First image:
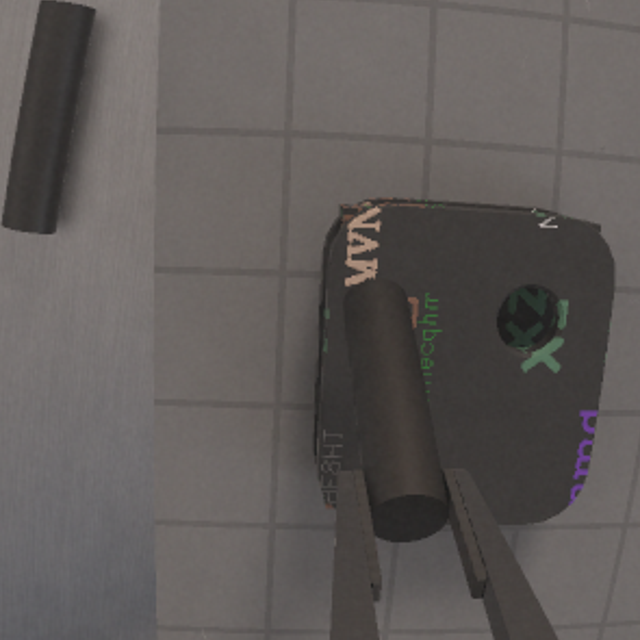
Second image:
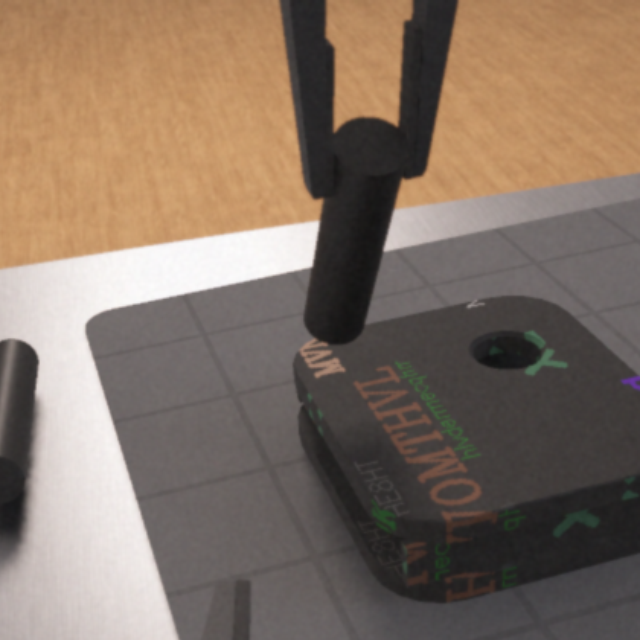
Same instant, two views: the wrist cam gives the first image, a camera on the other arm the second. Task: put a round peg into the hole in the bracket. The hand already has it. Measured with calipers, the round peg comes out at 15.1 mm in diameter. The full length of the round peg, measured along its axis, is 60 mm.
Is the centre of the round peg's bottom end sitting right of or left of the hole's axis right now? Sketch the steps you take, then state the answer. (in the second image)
Tip at [334, 319], hole at [507, 349]
Gap along the axis ≈ 15.9 mm
Pushed straight in, it lands at [337, 375]
Its miss has a component of 169.9 px left
Scale that way ≈ 4.01 px/mm
Offset = 169.9 / 4.01 = 42.4 mm
Answer: Left
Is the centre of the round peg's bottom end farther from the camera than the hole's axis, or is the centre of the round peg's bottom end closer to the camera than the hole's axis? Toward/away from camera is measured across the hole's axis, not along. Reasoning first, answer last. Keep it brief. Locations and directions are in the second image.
The second image: tip at [334, 319], hole at [507, 349]
The first image: tip at [375, 303], hole at [529, 321]
Let g be the gap along the axis, d the offset away from the second image's camera, and s the offset to the right in the second image
s ≈ -42.4 mm
In the second image it looks 6.5 mm out along the axis: 0.86 g + 0.51 d + 0.04 s = 6.5
In the first image it looks 17.2 mm across the axis (down is positive): -0.99 d - 0.16 s = 17.2
Solving: g = 15.8 mm, d = -10.5 mm
Answer: Closer
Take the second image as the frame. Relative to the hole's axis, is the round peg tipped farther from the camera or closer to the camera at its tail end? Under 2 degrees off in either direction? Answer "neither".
Closer
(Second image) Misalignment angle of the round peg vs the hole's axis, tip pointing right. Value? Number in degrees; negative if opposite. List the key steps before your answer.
Tip at [334, 319]
50 mm back along its center line: [363, 180]
If it were straight, that would be at [321, 115]
The difference has a component of 46.4 px right
At about 4.78 px/mm, that's 46.4 / 4.78 = 9.7 mm
Its tail end leans asin(9.7 / 50) = 11° that way, so its tip points left
Answer: -11
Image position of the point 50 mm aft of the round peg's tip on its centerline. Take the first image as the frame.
[402, 476]
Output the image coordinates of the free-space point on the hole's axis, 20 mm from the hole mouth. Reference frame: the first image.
[555, 340]
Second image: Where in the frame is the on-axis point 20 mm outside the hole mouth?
[510, 278]
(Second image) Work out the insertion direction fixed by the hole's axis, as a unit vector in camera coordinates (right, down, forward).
[0.09, 0.82, 0.57]
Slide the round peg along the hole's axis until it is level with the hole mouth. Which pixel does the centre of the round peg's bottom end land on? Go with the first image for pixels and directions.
[366, 291]
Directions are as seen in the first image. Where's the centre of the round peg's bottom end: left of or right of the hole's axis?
Left
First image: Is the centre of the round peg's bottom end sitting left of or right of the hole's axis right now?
Left
